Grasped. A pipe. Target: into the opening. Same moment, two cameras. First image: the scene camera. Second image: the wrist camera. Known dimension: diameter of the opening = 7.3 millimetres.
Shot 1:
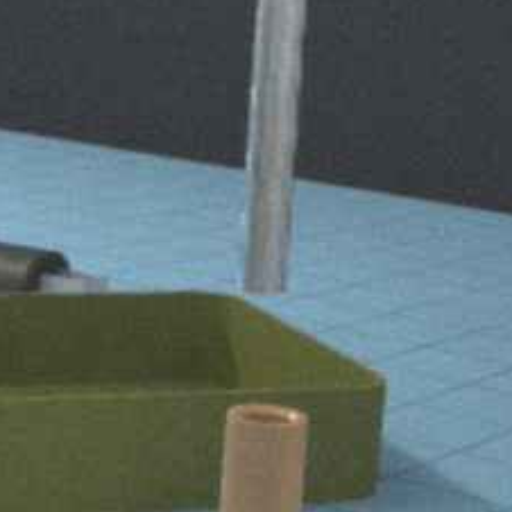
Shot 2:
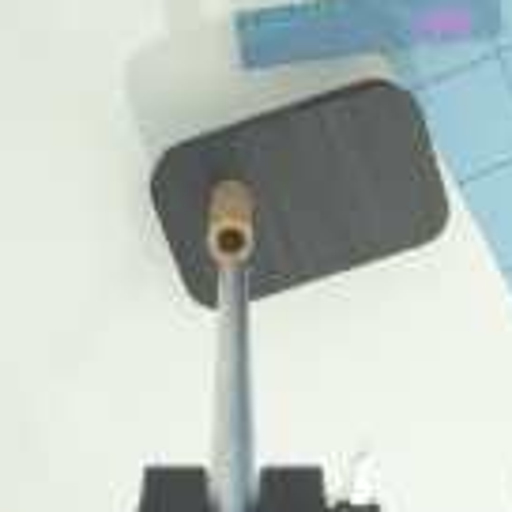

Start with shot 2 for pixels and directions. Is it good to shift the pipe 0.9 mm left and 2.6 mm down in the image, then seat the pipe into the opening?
No. That move goes the wrong way. Shift the pipe 0.9 mm left and 2.6 mm up in the image. Then slide it straight in.

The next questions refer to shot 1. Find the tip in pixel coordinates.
(261, 290)

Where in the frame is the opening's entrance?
(267, 415)

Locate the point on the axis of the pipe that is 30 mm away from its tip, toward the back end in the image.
(277, 72)

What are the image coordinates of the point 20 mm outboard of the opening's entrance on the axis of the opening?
(278, 273)

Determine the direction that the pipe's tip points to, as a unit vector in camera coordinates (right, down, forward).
[-0.06, 0.98, 0.19]

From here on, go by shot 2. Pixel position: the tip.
(233, 270)

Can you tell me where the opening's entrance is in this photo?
(230, 241)

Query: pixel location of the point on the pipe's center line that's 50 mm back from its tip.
(233, 342)

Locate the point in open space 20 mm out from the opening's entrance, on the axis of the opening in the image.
(229, 262)

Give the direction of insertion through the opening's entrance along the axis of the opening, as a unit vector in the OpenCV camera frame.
[0.00, -0.39, 0.92]

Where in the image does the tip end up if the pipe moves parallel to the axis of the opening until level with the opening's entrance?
(233, 251)

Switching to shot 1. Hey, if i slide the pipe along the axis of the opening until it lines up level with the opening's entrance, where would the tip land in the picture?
(252, 410)

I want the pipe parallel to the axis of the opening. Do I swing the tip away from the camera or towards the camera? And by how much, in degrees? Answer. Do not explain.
0 deg
